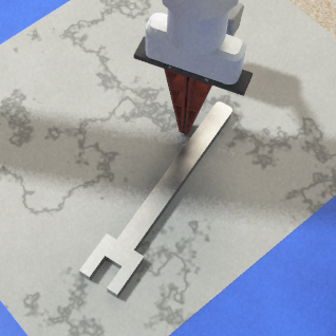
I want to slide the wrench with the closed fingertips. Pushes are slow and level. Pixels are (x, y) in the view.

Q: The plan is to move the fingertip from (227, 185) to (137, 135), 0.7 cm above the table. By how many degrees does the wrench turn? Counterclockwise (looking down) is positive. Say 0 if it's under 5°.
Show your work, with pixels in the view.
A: In the view, it goes mostly left.
The center of mass is at (159, 198).
The push's line passes above the center of mass.
Pushing left, above the center of mass, turns it counterclockwise.
Answer: 34
